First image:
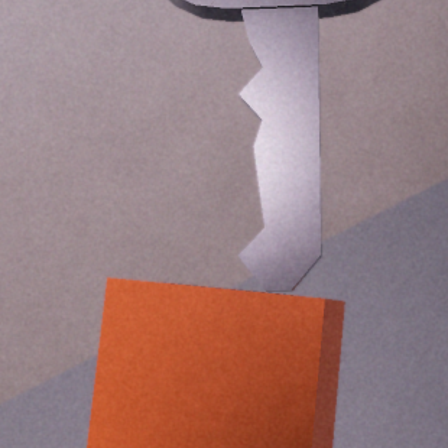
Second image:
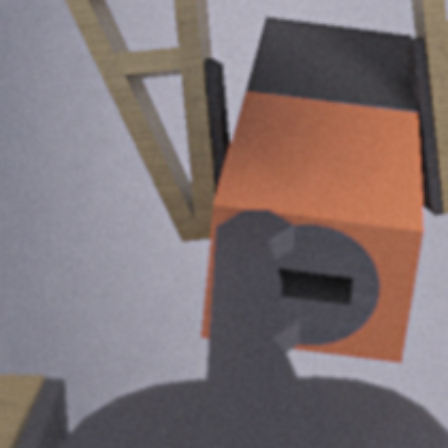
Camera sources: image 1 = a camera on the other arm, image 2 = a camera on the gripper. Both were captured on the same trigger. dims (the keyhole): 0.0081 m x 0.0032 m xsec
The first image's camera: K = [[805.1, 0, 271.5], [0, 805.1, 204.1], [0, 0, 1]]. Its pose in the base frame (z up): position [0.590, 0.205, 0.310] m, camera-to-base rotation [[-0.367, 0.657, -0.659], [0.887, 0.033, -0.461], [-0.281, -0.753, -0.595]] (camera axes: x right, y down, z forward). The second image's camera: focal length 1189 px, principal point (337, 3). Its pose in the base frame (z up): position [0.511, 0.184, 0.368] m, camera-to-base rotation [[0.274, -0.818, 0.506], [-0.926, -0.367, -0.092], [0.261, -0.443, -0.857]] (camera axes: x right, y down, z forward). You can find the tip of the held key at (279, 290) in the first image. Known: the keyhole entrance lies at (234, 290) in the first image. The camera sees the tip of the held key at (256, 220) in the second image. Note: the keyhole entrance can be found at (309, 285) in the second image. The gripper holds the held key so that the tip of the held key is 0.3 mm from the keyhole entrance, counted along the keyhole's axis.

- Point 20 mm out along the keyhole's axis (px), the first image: (254, 86)
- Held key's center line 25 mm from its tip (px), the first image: (277, 13)
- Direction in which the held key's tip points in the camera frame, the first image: [0.00, 0.99, -0.14]
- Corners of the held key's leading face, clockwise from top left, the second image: (244, 208), (268, 208), (268, 231), (244, 231)
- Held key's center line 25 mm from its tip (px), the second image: (256, 397)
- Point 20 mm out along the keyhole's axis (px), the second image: (294, 427)
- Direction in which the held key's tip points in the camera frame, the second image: [-0.06, -0.35, 0.94]
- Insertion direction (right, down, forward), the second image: [0.04, -0.33, 0.94]
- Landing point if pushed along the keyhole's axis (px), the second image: (257, 218)
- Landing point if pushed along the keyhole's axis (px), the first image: (278, 294)

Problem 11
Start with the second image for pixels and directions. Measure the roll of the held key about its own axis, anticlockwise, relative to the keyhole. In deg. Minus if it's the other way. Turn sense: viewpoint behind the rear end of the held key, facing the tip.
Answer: 6

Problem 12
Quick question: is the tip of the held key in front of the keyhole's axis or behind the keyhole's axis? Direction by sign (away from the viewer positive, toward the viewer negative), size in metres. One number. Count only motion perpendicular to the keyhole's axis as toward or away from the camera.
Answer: -0.0063

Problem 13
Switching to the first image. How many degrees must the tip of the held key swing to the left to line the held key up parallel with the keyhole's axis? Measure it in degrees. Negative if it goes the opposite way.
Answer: 6

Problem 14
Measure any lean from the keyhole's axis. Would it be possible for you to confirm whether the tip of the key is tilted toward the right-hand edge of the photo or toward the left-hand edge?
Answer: It is tilted toward the right-hand edge.
